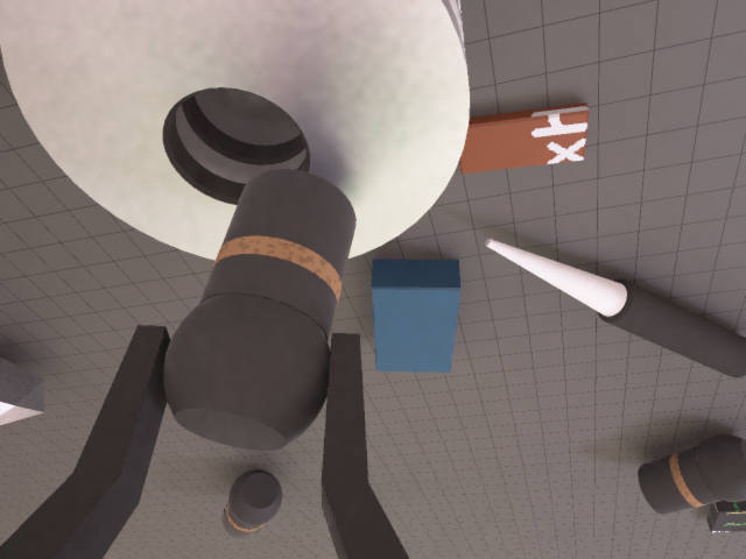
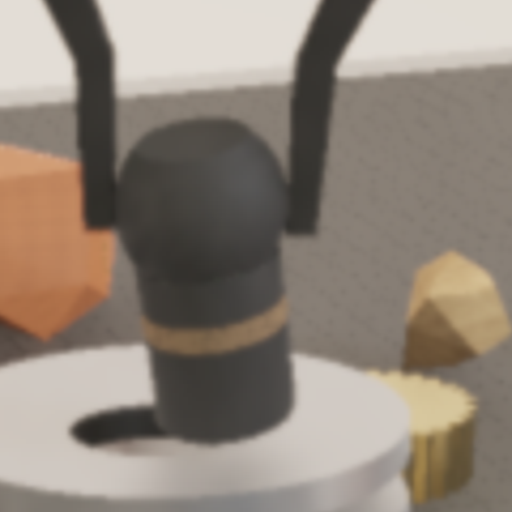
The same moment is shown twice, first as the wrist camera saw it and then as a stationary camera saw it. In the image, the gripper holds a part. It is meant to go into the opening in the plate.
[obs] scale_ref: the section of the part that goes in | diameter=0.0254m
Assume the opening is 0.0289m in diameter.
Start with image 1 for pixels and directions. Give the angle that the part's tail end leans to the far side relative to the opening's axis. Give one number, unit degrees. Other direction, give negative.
9.1
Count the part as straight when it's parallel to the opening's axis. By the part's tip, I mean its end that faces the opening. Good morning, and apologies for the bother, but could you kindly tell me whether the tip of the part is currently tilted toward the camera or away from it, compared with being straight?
Toward
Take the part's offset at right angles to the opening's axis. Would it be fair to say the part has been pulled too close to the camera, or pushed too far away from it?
pushed
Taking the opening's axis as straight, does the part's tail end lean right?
no
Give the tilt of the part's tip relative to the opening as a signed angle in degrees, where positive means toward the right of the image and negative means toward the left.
+4.9°
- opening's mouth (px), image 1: [237, 152]
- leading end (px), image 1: [300, 208]
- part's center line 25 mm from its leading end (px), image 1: [269, 305]
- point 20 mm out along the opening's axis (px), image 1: [217, 218]
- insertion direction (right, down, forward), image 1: [0.04, -0.76, 0.64]
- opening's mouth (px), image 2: [152, 429]
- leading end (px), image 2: [227, 414]
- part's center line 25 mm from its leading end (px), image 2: [210, 282]
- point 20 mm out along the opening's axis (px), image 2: [151, 321]
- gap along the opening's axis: 5.7 mm
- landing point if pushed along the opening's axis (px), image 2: [227, 445]
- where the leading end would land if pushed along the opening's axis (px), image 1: [303, 190]
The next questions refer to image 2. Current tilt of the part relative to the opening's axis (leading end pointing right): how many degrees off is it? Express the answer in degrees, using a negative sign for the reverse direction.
7.1
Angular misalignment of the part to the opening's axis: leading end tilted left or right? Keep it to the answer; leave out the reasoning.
right
